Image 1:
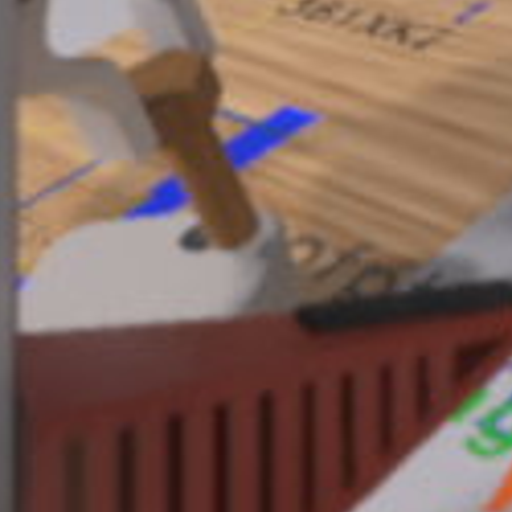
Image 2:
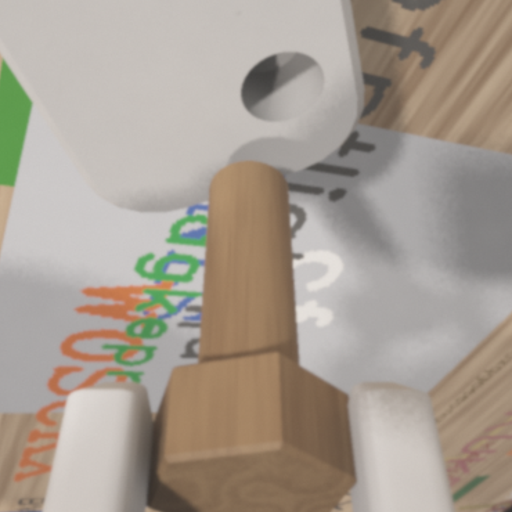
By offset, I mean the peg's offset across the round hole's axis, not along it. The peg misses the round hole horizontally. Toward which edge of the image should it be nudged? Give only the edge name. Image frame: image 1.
left
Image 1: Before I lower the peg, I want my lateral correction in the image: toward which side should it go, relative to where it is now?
The left.
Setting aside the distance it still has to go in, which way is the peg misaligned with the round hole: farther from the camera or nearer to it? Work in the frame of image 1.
Nearer
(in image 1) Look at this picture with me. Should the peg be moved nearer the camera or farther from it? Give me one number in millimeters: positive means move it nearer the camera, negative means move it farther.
-12.3 mm
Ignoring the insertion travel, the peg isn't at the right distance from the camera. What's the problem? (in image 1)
It's too close to the camera.
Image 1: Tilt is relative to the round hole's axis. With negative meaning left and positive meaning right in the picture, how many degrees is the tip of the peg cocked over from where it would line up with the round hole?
10°
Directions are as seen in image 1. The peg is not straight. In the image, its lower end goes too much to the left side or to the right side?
right
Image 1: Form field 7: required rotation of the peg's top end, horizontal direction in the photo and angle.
Right, 10°
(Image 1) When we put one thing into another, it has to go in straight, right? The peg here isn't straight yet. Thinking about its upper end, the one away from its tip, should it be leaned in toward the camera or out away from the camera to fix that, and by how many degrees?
Out away from the camera, 7 degrees.
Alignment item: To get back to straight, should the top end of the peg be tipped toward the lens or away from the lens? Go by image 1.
The top end should be tipped 7° away from the lens.
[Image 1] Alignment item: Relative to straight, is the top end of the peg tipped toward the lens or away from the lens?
The top end is tipped 7° toward the lens.
